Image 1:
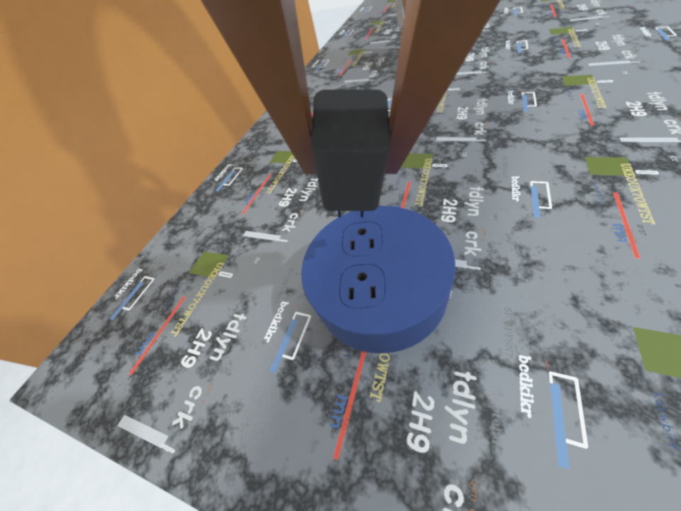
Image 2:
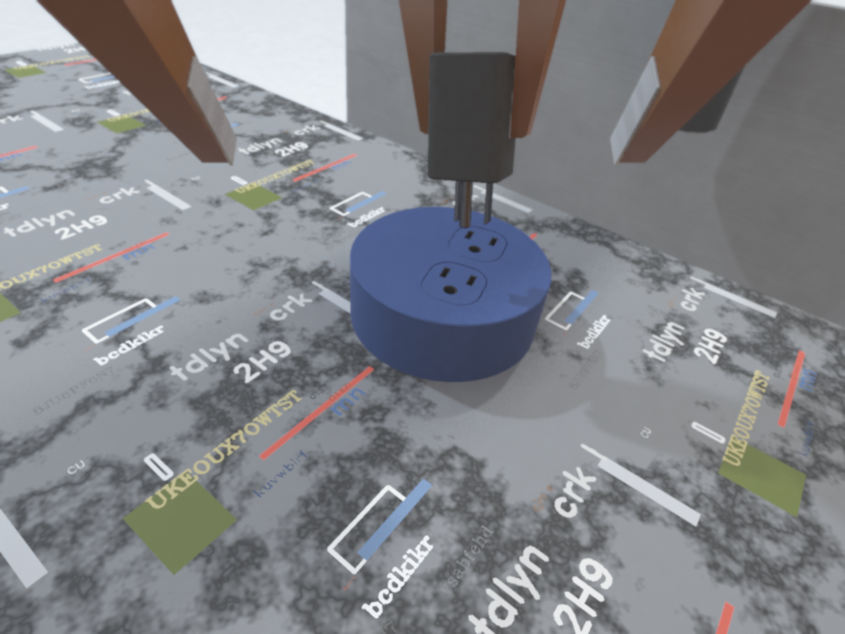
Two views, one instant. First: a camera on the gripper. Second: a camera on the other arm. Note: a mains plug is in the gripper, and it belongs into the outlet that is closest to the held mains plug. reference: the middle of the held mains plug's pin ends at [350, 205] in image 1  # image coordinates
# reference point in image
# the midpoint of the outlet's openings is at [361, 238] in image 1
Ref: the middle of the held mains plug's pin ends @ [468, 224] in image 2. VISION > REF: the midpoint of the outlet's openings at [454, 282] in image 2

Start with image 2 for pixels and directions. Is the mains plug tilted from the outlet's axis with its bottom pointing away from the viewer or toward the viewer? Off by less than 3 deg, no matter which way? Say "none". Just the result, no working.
toward
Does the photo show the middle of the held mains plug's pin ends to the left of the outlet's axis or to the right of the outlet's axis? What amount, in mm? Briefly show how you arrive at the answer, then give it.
Bottom at [468, 224], outlet at [454, 282]
Gap along the axis ≈ 30.8 mm
Pushed straight in, it lands at [459, 283]
Its miss has a component of 4.7 px to the right
Scale that way ≈ 2.24 px/mm
Offset = 4.7 / 2.24 = 2.1 mm
So: right, 2.1 mm
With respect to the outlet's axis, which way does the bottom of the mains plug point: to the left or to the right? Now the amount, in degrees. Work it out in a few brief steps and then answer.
Bottom at [468, 224]
50 mm back along its center line: [475, 89]
If it were straight, that would be at [489, 97]
The difference has a component of 15.3 px to the left
At about 2.81 px/mm, that's 15.3 / 2.81 = 5.4 mm
Its top leans asin(5.4 / 50) = 6° that way, so its bottom points to the right
So: right, 6 deg
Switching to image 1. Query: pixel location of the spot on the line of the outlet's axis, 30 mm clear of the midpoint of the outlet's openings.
[354, 205]
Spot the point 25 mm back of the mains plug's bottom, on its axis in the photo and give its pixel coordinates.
[350, 178]
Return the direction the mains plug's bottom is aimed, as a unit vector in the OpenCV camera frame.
[0.00, 0.35, 0.94]
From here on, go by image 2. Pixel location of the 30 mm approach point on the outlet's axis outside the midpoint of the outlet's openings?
[463, 224]
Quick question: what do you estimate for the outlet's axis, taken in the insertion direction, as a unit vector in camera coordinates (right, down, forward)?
[-0.08, 0.74, 0.66]
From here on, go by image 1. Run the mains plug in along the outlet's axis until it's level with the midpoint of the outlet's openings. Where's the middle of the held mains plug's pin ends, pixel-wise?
[358, 238]
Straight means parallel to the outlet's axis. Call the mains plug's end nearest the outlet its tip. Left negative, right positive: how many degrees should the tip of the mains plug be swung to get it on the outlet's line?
7°
